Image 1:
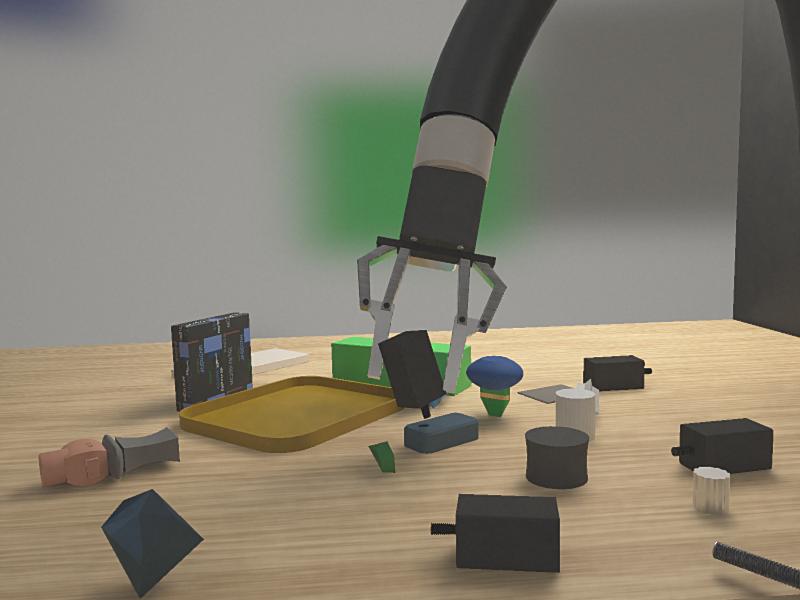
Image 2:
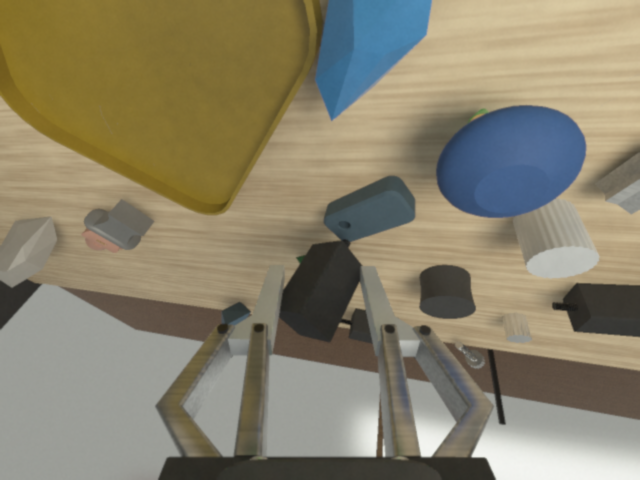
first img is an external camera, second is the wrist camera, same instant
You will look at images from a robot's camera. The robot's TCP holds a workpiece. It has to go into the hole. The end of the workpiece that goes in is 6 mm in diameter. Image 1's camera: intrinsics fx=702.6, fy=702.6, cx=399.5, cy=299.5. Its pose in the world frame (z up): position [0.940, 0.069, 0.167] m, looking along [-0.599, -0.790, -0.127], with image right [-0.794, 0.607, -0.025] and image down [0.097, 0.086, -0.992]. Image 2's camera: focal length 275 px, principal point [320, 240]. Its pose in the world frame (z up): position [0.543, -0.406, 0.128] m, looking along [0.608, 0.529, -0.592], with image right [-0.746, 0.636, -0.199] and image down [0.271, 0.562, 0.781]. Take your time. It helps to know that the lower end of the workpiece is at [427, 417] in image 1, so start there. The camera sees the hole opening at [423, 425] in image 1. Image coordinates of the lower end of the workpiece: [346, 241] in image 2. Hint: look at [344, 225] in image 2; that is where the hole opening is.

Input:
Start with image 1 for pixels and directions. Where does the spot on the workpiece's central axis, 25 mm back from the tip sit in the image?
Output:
[416, 384]

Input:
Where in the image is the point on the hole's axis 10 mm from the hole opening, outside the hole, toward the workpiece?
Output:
[423, 411]

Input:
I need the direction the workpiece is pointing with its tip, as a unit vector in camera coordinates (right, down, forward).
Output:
[0.30, 0.95, 0.13]

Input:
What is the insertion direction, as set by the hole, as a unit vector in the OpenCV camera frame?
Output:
[0.03, 0.99, 0.13]

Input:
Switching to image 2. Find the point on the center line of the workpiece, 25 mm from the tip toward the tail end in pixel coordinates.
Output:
[329, 272]

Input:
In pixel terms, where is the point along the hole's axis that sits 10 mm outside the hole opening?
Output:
[341, 237]

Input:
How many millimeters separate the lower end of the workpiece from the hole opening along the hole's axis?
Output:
7.8 mm

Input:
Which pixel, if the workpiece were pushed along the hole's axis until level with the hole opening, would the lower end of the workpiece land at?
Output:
[348, 232]

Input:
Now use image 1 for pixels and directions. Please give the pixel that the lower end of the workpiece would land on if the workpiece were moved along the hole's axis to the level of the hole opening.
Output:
[427, 427]

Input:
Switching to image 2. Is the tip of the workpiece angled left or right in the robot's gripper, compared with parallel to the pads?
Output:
right

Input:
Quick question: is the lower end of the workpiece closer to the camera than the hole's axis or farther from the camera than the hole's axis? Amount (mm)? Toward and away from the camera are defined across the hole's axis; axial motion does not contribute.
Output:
6.1 mm farther

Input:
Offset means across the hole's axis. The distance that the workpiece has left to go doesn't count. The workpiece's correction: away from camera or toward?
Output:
Toward the camera.

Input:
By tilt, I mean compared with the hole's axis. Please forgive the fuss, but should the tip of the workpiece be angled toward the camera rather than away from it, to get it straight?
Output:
No

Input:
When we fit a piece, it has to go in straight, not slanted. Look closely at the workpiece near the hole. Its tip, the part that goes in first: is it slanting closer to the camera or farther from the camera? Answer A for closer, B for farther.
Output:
A

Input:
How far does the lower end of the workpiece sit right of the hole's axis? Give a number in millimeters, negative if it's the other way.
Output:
3.4

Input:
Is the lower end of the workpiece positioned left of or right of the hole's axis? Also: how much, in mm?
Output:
3.4 mm right

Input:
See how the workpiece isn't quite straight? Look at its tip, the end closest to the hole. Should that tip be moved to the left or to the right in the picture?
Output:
Left

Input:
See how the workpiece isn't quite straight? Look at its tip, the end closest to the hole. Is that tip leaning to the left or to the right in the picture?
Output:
Right
